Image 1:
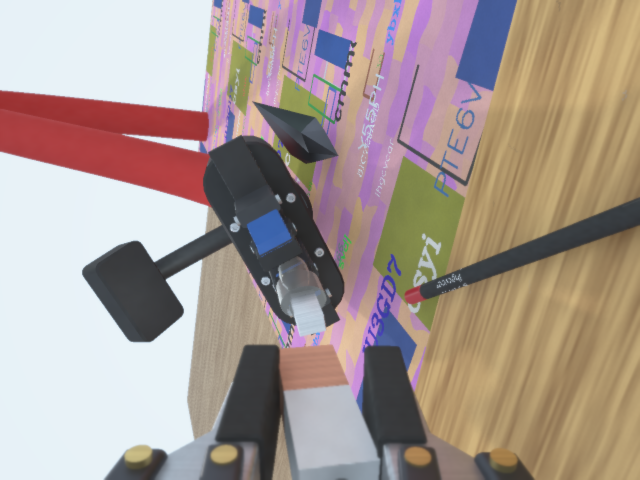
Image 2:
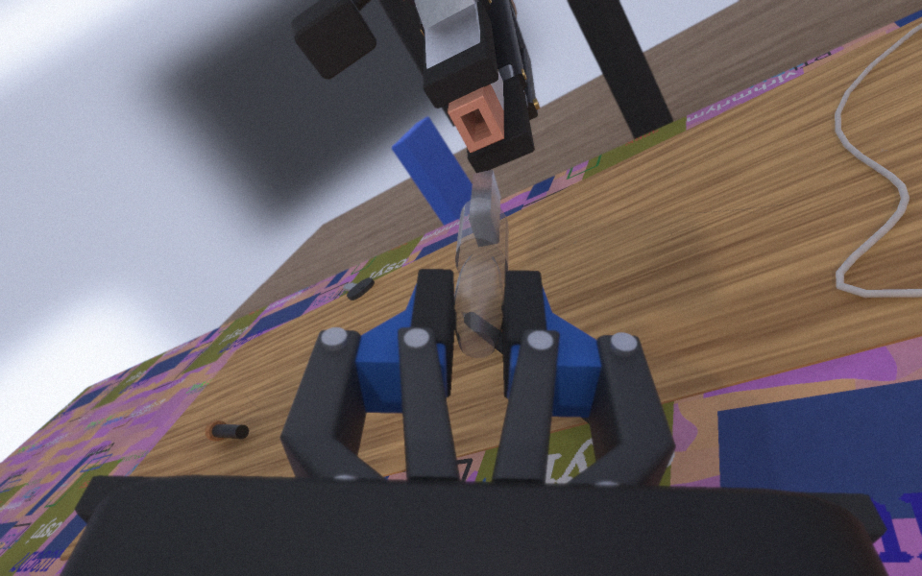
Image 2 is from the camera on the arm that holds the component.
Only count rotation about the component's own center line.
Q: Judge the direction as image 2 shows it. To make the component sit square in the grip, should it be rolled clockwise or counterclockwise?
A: clockwise

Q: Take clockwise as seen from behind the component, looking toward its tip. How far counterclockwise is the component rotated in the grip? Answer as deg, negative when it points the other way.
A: +16

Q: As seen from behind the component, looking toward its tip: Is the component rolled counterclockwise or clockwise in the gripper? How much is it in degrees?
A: 16° counterclockwise
